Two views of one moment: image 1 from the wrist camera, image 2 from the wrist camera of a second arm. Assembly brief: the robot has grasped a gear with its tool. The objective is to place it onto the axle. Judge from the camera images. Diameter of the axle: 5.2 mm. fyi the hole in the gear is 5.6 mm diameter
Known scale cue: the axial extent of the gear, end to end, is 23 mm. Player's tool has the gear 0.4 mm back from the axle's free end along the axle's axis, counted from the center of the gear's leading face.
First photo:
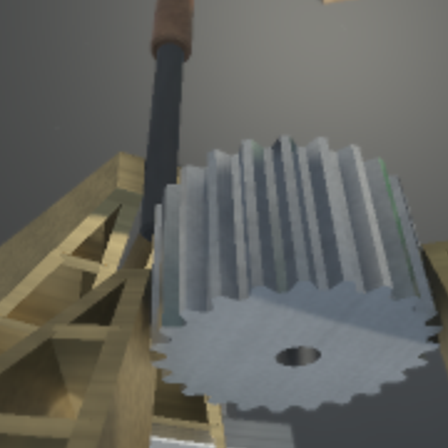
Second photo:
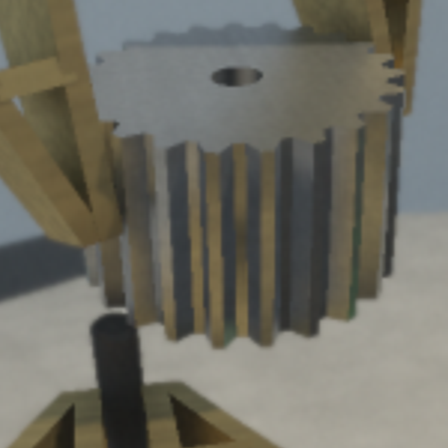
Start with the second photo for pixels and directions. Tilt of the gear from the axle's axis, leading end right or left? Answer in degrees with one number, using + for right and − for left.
-1
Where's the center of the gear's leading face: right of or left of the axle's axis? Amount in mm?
right, 14 mm
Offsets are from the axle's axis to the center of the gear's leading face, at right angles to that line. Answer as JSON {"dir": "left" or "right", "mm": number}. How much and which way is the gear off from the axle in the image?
{"dir": "right", "mm": 14}
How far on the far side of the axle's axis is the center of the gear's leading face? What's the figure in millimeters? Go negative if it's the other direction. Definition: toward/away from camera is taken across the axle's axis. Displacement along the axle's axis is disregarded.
11
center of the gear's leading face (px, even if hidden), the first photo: (281, 221)
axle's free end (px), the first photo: (157, 235)
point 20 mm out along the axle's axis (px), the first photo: (151, 352)
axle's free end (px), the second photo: (113, 323)
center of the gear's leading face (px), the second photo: (240, 252)
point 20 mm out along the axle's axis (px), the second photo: (96, 160)
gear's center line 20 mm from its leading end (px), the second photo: (237, 98)
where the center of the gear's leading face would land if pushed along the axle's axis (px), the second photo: (240, 255)
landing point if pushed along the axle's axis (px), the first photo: (281, 219)
